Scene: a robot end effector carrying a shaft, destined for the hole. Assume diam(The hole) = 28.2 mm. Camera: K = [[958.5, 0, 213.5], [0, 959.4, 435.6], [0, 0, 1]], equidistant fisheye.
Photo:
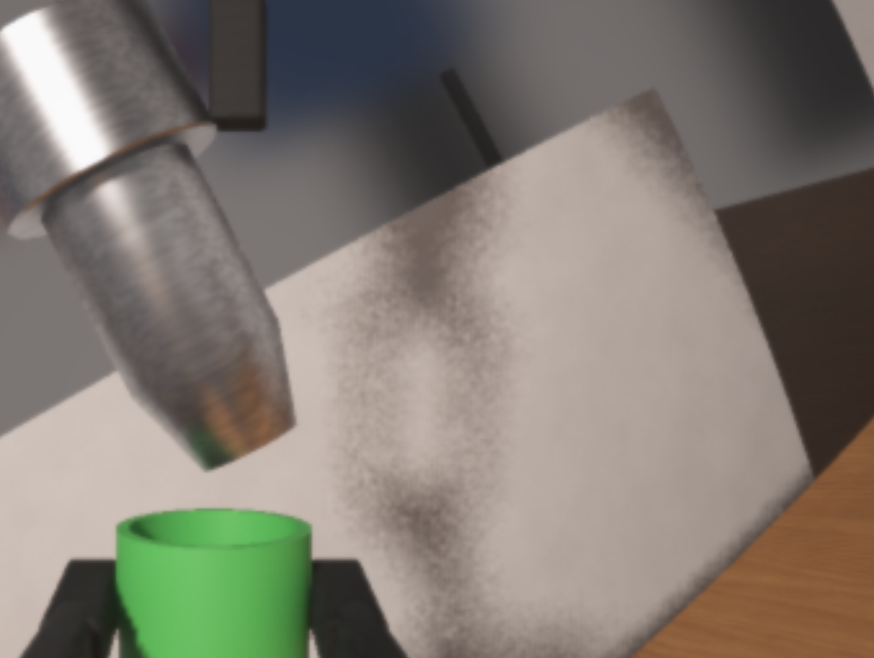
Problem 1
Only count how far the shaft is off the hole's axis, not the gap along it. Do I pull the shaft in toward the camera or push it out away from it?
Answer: Pull it in toward the camera, 5 mm.
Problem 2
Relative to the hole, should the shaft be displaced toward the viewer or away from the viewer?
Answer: Toward the viewer
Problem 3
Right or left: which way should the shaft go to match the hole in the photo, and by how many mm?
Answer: Left, 6 mm
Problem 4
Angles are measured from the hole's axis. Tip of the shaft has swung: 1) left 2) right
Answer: 2
